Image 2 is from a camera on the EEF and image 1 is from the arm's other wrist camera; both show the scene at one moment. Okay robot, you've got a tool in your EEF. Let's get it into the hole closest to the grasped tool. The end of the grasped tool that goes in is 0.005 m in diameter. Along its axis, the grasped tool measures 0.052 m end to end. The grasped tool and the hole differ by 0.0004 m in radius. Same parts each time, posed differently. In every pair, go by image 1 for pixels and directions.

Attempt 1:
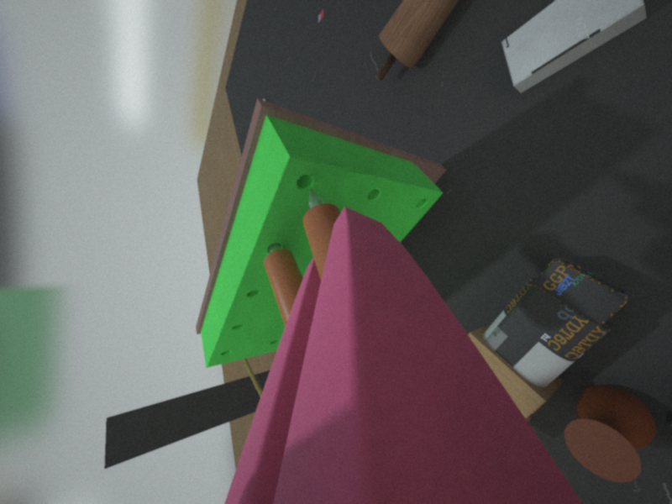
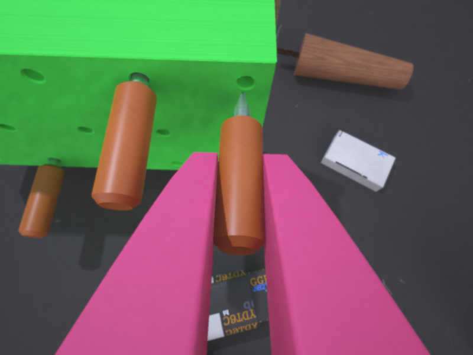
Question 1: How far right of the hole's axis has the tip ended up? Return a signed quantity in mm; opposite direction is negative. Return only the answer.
+0.7
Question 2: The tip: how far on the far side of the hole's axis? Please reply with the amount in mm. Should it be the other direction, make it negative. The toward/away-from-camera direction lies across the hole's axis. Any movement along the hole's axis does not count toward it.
+2.1
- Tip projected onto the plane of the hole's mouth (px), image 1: [309, 185]
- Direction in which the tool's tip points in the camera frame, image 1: [-0.29, -0.75, 0.60]

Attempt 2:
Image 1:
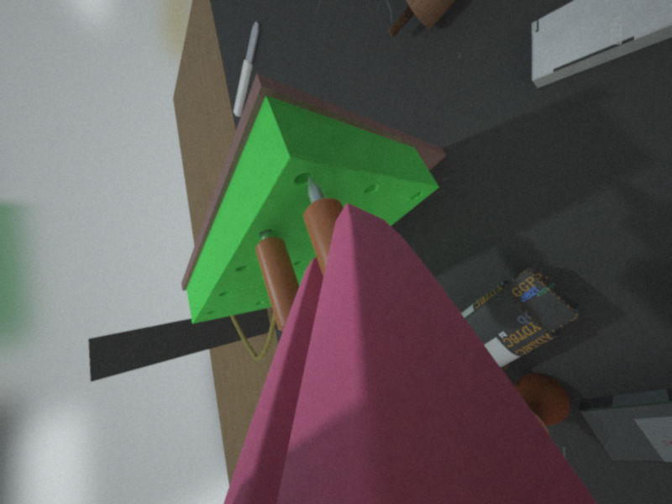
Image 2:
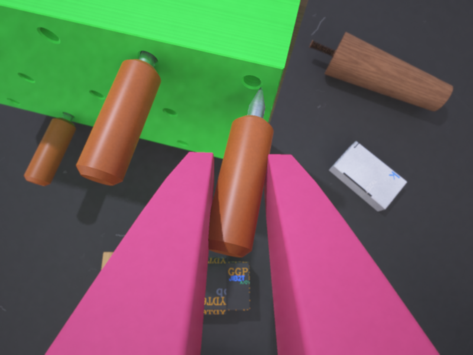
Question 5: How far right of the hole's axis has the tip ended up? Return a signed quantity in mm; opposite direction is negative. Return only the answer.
+2.4
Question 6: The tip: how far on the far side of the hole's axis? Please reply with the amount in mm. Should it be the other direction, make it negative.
-2.4
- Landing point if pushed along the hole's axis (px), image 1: [308, 173]
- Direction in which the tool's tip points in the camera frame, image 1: [-0.32, -0.86, 0.41]

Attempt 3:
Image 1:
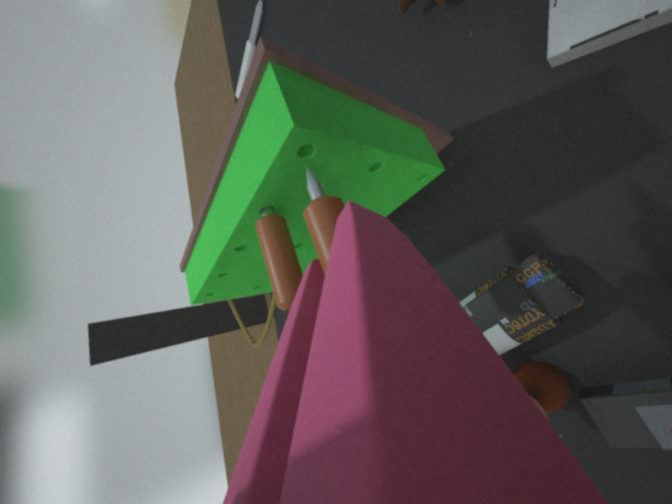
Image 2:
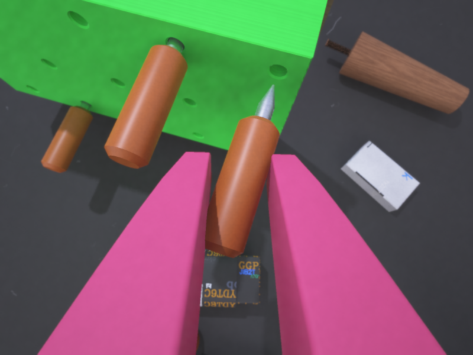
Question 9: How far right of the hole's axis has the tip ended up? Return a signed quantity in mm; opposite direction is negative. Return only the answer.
-1.6
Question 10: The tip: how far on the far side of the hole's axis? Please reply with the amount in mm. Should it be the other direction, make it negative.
-1.4
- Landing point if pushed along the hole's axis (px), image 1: [301, 151]
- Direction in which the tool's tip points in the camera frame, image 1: [-0.34, -0.90, 0.27]
